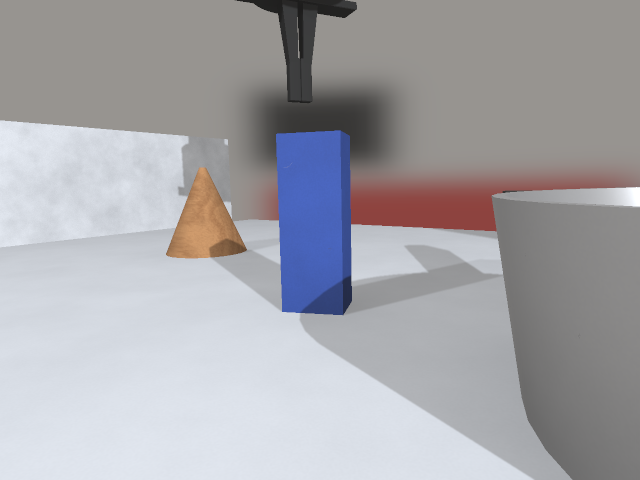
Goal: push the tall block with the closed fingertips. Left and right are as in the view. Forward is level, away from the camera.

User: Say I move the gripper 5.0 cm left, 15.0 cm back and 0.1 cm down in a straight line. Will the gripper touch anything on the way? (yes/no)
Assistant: no
